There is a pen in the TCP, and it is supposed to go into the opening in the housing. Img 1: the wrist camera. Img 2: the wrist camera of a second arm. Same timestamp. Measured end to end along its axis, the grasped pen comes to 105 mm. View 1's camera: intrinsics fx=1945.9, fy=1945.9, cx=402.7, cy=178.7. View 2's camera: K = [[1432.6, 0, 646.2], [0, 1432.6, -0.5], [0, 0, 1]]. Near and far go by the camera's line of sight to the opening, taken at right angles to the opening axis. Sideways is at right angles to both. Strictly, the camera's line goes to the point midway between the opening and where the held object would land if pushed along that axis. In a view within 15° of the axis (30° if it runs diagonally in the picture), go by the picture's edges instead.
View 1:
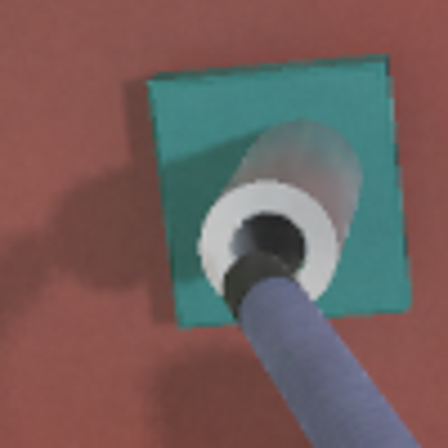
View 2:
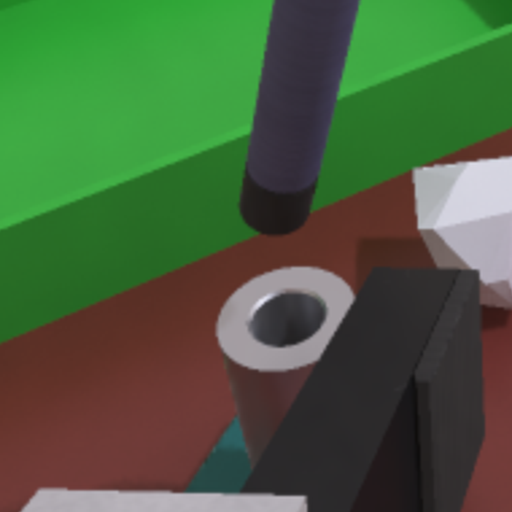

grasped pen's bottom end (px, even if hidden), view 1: (255, 283)
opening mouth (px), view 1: (268, 249)
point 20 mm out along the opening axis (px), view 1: (248, 292)
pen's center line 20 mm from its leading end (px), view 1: (295, 342)
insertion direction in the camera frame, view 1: [0.06, -0.23, 0.97]
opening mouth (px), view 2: (287, 316)
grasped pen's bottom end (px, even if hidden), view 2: (274, 210)
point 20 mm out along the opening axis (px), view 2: (263, 206)
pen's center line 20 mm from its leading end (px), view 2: (293, 115)
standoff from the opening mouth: 19 mm
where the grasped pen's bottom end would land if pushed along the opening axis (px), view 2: (295, 313)
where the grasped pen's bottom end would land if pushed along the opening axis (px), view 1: (274, 242)

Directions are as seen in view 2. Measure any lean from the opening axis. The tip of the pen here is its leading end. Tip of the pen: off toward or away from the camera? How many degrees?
Away, 17°

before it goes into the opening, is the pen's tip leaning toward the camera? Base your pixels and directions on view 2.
no

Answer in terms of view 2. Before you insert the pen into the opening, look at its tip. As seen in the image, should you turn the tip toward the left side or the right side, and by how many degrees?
The right side, 12 degrees

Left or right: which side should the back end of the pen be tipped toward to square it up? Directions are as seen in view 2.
Left

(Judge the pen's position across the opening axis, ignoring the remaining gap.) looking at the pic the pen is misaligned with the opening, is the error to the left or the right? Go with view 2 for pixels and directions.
to the right
